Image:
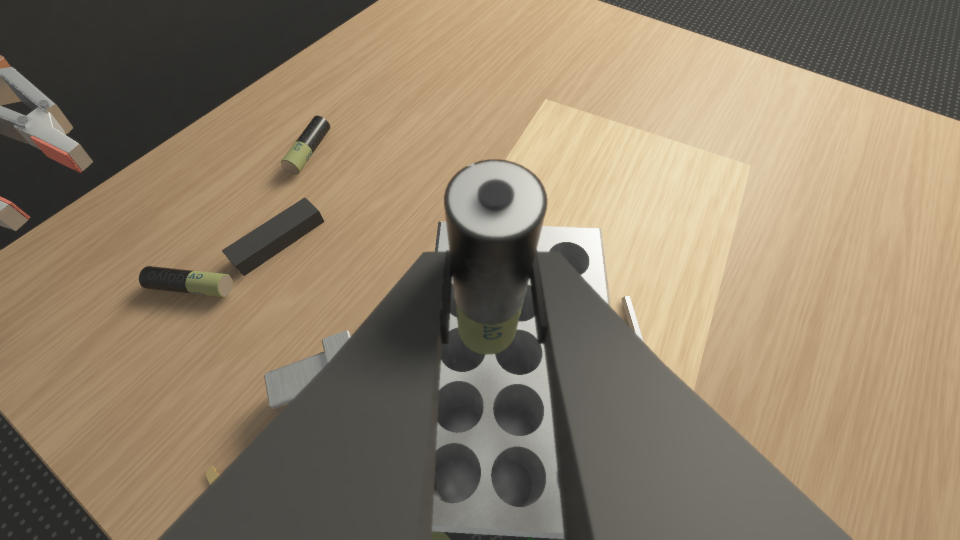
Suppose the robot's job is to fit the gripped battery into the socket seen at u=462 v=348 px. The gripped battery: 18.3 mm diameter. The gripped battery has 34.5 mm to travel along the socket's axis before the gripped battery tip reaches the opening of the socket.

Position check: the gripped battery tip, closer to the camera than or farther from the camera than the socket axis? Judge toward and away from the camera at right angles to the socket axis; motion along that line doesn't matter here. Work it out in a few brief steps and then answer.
Leading end at (487, 326), socket at (462, 348)
Gap along the axis ≈ 34.5 mm
Pushed straight in, it lands at (485, 362)
Its miss has a component of 13.7 px closer to the camera
Scale that way ≈ 2.45 px/mm
Offset = 13.7 / 2.45 = 5.6 mm
Answer: Closer

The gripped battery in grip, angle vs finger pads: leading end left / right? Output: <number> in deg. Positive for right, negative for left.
0

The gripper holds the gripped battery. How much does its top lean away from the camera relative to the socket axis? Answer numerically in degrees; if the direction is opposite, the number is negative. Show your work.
Leading end at (487, 326)
50 mm back along its center line: (492, 242)
If it were straight, that would be at (492, 232)
The difference has a component of 9.6 px closer to the camera
At about 3.91 px/mm, that's 9.6 / 3.91 = 2.5 mm
Its top leans asin(2.5 / 50) = 3° that way, so its leading end points farther from the camera
Answer: -3

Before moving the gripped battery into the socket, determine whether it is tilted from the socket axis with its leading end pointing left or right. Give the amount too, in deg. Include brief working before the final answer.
Leading end at (487, 326)
50 mm back along its center line: (492, 242)
If it were straight, that would be at (492, 232)
The difference has a component of 0.6 px left
At about 4.77 px/mm, that's 0.6 / 4.77 = 0.1 mm
Its top leans asin(0.1 / 50) = 0° that way
Answer: 0°

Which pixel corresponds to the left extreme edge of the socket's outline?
(438, 349)

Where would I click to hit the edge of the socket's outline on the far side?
(462, 326)

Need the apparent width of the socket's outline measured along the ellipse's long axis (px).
47 px

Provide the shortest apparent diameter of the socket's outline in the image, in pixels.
45 px

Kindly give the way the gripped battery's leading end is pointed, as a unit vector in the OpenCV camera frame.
[0.00, 0.45, 0.89]

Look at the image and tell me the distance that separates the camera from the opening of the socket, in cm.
16.6 cm

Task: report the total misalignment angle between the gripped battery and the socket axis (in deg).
3°
